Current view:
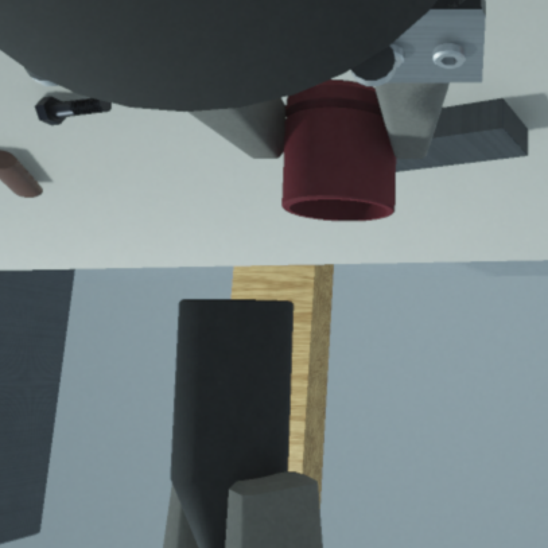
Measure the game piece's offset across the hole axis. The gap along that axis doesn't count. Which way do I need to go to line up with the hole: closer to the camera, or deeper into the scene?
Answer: Deeper into the scene.
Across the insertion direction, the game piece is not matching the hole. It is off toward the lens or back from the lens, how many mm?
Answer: Toward the lens, 12.7 mm.
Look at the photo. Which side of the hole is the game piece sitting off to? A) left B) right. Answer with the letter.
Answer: A
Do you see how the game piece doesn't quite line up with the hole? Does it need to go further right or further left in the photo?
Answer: It needs to go further right.
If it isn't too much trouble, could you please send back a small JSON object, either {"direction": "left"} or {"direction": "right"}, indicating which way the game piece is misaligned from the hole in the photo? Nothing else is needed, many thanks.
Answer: {"direction": "left"}
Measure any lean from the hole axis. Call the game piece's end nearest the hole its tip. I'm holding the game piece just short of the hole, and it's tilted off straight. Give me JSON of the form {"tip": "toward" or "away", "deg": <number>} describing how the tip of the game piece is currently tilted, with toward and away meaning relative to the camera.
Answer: {"tip": "toward", "deg": 3.1}
